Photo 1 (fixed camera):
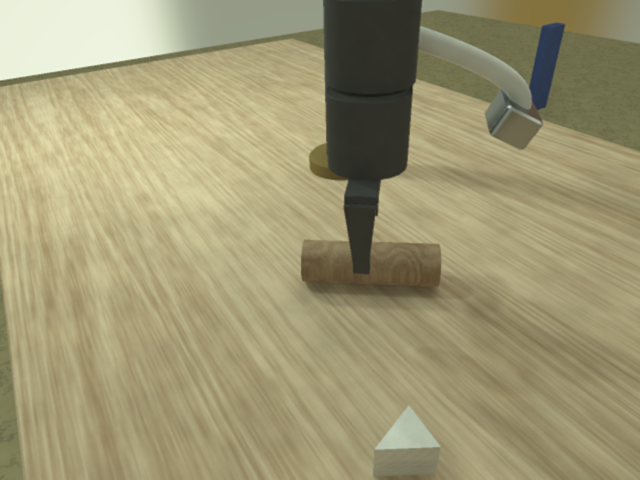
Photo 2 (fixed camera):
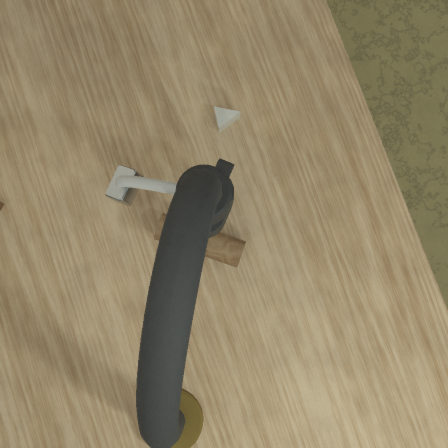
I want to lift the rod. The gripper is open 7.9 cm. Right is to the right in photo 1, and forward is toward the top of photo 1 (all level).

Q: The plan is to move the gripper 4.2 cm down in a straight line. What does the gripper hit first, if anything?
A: The rod
